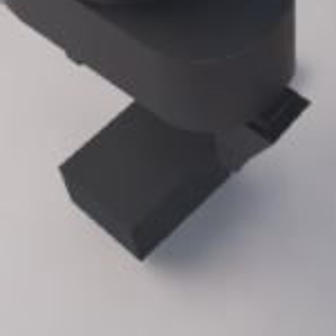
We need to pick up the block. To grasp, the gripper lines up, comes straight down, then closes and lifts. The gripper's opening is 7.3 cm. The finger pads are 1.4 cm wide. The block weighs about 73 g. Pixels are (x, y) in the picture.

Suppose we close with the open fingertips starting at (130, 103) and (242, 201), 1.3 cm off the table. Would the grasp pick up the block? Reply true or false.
true
